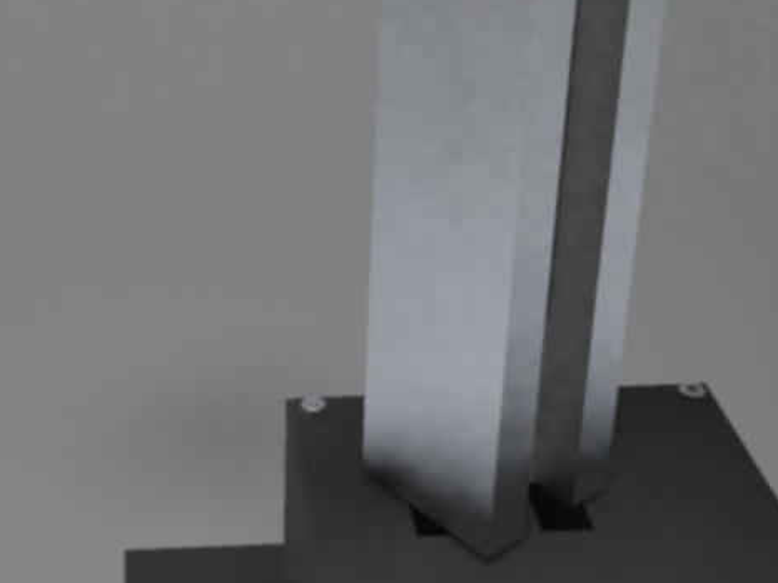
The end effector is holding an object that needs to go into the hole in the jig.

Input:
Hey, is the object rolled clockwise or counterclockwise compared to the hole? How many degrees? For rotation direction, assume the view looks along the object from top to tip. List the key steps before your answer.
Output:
Across its tip, its midline runs from (421, 437) to (548, 521)
Matched to the hole, that would run from (464, 427) to (502, 534)
So it's rolled about 35° counterclockwise
Final answer: Counterclockwise, 35°
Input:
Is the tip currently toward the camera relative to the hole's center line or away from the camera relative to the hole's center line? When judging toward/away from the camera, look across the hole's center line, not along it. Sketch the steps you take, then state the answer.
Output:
Tip at (482, 477), hole at (486, 477)
Gap along the axis ≈ 1.5 mm
Pushed straight in, it lands at (482, 483)
Its miss has a component of 7.2 px toward the camera
Scale that way ≈ 3.09 px/mm
Offset = 7.2 / 3.09 = 2.3 mm
Final answer: Toward
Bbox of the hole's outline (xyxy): [390, 424, 589, 535]
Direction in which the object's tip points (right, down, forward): [0.02, 0.91, 0.41]
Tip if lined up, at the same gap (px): (486, 471)
